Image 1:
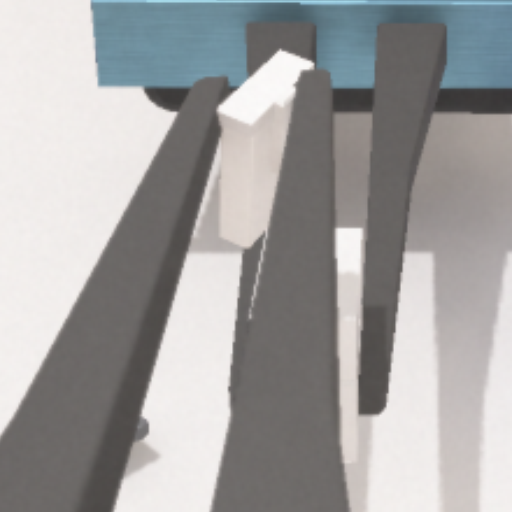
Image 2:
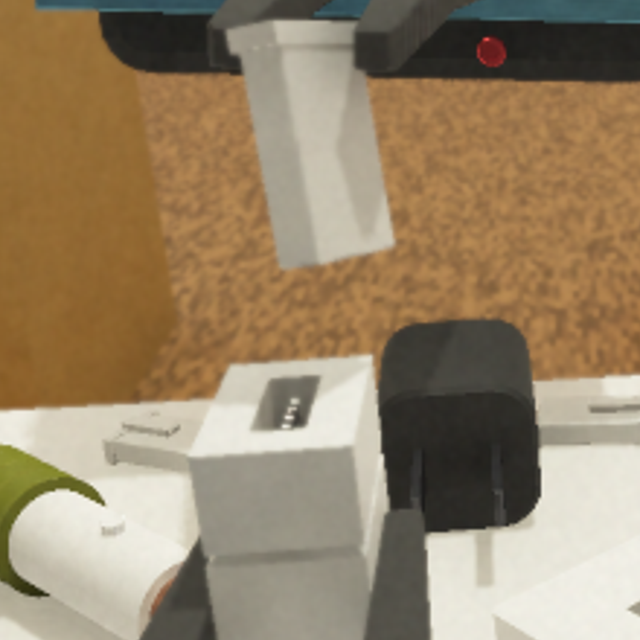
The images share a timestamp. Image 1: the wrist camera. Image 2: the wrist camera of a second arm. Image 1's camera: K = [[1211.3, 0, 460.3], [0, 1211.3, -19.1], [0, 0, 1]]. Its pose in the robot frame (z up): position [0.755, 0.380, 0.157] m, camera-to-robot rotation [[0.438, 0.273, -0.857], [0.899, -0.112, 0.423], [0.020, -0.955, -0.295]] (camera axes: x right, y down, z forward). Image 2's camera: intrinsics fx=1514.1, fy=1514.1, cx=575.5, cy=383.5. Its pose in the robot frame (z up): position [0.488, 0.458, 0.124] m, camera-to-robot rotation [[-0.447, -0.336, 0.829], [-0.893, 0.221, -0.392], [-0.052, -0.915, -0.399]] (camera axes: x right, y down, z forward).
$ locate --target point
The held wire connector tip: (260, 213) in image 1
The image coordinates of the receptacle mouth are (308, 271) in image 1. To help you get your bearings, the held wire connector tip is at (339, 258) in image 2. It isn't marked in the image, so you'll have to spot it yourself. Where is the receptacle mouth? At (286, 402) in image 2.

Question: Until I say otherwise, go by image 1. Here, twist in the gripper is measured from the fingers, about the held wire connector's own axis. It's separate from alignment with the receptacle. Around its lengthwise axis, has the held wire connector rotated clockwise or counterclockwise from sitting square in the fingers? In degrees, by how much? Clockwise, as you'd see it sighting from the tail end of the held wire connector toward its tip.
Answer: clockwise, 28°
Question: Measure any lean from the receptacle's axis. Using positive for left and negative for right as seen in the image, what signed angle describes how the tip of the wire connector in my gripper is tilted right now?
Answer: 4°
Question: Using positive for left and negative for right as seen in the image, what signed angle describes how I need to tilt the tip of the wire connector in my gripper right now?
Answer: -4°
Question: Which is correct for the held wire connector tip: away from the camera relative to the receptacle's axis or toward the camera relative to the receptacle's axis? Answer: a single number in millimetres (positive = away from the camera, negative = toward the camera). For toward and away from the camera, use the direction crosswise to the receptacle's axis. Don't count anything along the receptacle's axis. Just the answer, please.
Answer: -4
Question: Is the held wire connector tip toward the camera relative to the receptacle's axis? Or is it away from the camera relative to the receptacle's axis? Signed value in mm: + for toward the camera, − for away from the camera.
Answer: +4
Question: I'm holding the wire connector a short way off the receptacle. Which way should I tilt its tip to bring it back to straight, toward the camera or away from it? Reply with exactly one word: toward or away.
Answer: toward
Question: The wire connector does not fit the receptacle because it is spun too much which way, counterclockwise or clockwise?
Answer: clockwise
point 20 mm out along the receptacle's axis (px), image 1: (306, 140)
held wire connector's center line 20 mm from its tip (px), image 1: (266, 92)
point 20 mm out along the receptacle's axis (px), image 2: (257, 187)
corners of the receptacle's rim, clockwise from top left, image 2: (269, 378), (322, 374), (306, 428), (247, 433)
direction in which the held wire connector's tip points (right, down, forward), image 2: [0.15, 0.98, 0.15]
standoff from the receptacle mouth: 12 mm
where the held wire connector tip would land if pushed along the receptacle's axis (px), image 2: (353, 379)
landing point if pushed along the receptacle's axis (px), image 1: (263, 291)
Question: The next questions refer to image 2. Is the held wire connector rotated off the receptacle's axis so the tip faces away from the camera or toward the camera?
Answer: toward
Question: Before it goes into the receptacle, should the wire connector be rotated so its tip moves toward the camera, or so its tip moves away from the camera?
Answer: It should be rotated so its tip moves away from the camera.
